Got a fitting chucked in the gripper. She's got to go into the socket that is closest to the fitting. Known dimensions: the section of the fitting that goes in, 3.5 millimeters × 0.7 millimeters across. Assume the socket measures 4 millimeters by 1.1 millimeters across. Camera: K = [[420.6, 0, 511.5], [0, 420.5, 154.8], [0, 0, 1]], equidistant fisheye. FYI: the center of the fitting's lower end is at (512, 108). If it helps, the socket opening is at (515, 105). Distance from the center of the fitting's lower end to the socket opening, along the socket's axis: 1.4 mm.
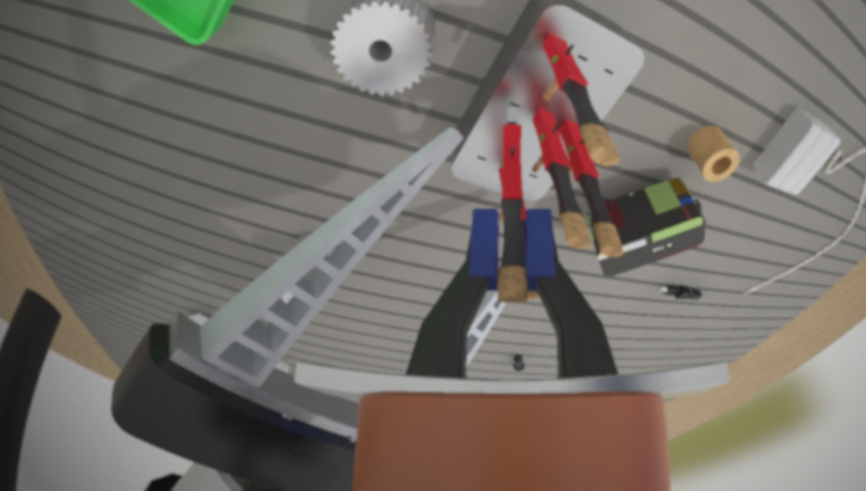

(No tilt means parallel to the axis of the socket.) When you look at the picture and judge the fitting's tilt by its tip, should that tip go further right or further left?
The tip should go further left.
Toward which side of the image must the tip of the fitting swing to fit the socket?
Left
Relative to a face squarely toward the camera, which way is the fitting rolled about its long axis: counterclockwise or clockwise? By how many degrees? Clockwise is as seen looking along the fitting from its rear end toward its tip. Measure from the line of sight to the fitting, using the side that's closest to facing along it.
Hard to tell from this view: somewhere between 17° clockwise and 26° counterclockwise. I'd look again from closer, or from another side.
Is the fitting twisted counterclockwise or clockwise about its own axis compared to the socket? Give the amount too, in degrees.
Unclear from this view: probably between 13° counterclockwise and 55° counterclockwise. A closer look or another angle would help.
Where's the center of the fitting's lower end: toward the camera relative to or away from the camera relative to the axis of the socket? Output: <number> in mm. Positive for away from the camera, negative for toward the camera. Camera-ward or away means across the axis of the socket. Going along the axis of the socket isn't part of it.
0
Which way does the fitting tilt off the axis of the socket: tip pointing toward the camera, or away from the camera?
Toward
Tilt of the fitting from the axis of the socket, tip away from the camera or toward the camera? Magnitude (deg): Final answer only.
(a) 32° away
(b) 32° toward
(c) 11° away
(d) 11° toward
d
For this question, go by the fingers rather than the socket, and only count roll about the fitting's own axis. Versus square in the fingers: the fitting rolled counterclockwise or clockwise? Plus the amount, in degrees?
Hard to tell from this view: probably between 26° clockwise and 16° counterclockwise. I'd look again from closer, or from another side.
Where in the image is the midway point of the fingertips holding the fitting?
(512, 218)
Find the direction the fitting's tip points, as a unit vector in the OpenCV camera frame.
[0.00, -0.78, 0.62]
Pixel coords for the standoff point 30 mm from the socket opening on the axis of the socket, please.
(525, 154)
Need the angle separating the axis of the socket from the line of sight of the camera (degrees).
33°
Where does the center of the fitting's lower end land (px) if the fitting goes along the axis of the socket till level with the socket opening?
(511, 106)
